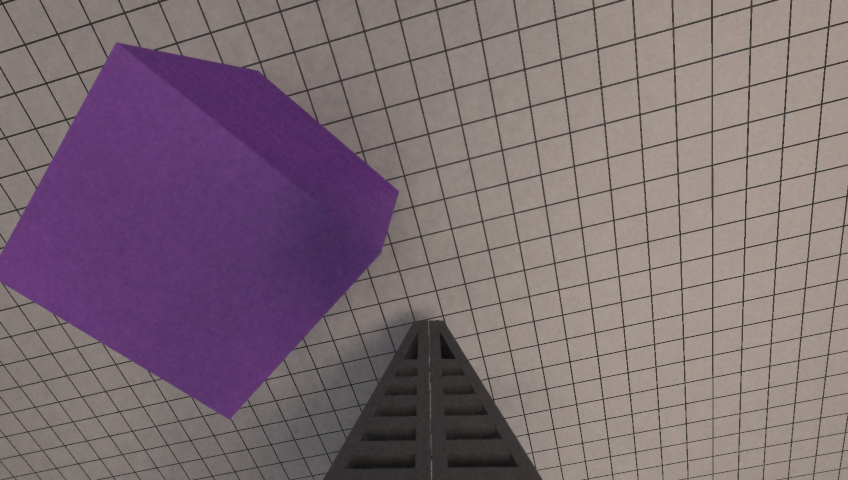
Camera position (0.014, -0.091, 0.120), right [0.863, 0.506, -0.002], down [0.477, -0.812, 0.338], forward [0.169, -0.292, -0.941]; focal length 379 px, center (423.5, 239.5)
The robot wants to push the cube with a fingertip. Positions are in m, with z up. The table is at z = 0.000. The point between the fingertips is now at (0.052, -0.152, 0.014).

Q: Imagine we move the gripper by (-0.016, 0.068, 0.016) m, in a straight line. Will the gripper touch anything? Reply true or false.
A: false
